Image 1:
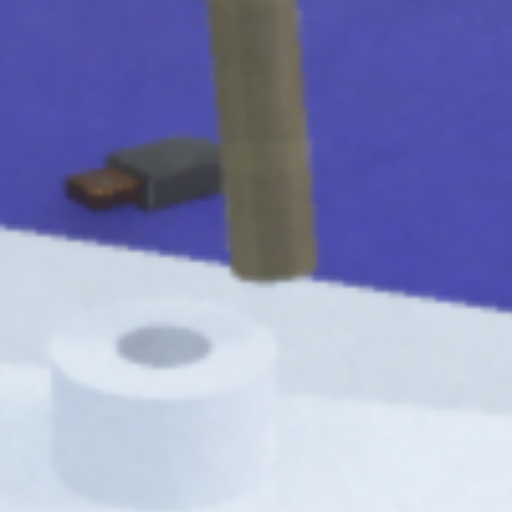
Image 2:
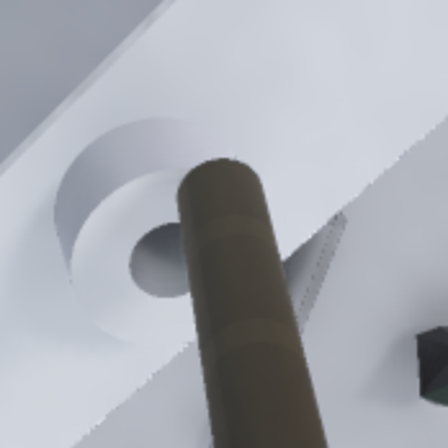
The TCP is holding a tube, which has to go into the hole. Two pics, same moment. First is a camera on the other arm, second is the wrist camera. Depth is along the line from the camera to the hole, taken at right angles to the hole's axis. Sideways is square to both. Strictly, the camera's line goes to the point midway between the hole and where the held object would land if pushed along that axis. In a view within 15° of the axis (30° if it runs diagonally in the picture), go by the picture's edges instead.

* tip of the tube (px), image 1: (274, 269)
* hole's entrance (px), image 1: (163, 346)
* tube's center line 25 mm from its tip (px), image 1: (254, 34)
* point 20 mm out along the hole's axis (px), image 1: (165, 165)
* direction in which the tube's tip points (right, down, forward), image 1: [0.09, 0.96, 0.28]
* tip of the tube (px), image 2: (219, 196)
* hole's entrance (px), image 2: (172, 260)
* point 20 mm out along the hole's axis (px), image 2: (214, 360)
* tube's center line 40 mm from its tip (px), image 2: (269, 444)
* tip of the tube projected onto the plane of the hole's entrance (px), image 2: (204, 165)
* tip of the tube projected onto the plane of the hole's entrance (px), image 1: (272, 330)
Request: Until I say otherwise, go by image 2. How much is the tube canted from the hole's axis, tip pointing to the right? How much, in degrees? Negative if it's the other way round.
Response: +8
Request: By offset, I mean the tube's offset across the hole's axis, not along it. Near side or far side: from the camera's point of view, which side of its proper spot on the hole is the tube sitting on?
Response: Near side
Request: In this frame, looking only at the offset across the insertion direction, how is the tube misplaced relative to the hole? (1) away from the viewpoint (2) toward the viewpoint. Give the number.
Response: 2
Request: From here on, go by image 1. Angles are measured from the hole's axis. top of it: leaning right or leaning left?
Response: left
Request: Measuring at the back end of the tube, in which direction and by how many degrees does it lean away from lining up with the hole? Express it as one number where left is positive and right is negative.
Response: +6°
